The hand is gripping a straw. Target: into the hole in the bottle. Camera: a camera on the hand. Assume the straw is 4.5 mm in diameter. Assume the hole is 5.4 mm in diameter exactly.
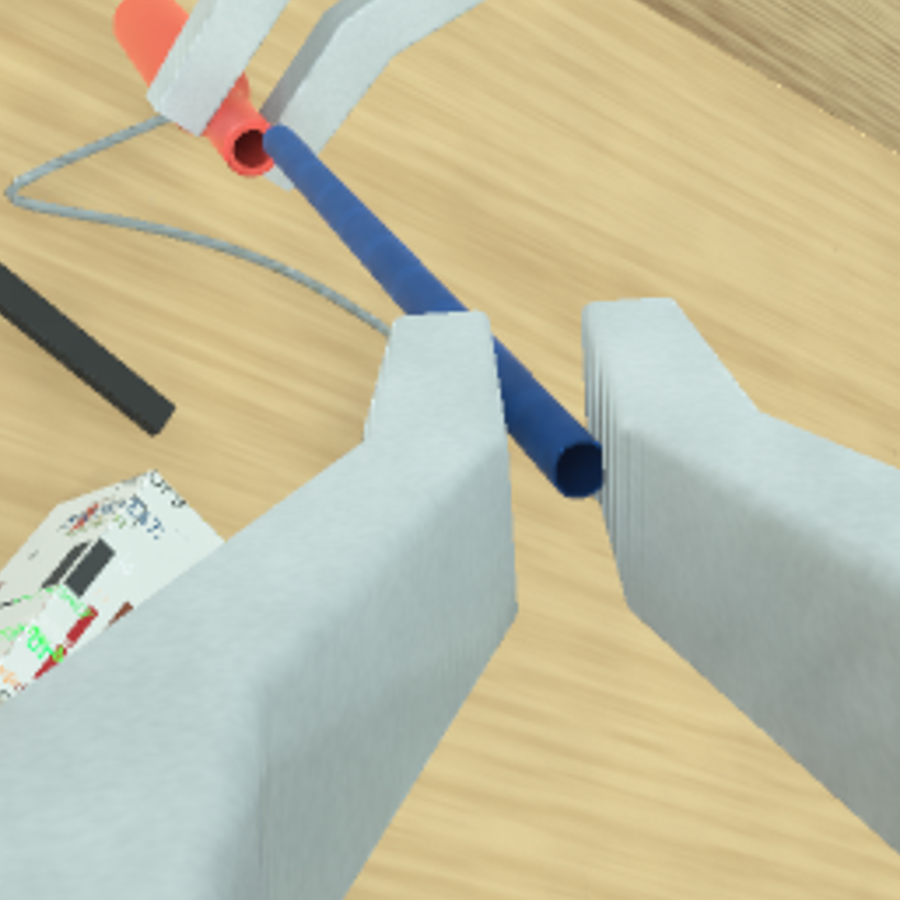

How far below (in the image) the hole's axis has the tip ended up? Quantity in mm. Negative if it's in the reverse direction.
-3.3
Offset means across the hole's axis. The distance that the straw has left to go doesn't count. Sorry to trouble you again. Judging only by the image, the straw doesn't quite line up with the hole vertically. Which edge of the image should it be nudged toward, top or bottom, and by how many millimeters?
Bottom, 3.3 mm
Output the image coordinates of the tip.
x=278, y=141
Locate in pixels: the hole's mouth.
x=252, y=148
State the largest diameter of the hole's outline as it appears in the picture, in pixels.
40
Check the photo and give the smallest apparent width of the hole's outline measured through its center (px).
38
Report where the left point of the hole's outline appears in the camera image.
x=233, y=150
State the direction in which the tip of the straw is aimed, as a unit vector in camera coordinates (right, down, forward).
[-0.31, -0.15, 0.94]
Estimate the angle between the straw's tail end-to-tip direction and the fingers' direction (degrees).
14
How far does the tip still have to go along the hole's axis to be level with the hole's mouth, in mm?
11.9 mm
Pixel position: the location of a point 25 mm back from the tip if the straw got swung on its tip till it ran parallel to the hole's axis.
x=316, y=182
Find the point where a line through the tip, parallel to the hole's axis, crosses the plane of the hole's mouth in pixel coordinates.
x=263, y=124
